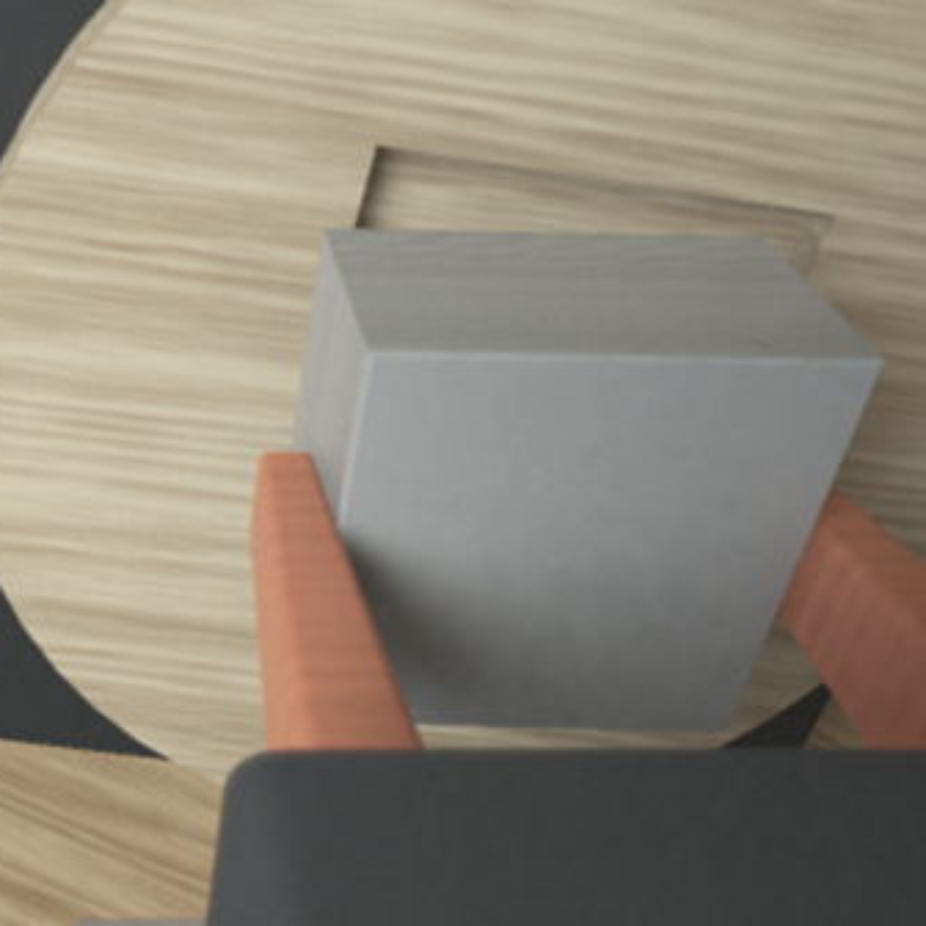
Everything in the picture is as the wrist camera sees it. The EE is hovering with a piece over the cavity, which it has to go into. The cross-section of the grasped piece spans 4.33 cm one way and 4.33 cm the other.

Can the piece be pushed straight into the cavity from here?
Not yet. Swing the piece's tail end 7° toward the top of the picture, pivoting on its leading end. Turn it 8° clockwise, as seen from its tail end. Shift the piece 6.2 mm right. Then slide it straight in.
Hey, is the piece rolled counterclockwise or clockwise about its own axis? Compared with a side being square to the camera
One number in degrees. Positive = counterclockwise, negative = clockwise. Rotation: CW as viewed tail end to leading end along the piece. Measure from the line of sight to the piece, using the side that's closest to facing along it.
-32
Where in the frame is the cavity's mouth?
[530, 397]
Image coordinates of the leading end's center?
[494, 417]
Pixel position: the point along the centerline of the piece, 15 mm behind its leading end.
[532, 495]
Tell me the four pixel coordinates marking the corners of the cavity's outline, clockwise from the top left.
[376, 144], [835, 214], [658, 608], [264, 556]
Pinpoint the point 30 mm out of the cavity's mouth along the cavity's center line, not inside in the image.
[630, 524]
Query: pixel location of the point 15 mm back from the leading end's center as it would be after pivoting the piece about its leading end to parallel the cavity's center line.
[538, 480]
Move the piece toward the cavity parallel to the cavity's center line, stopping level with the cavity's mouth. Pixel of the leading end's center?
[476, 391]
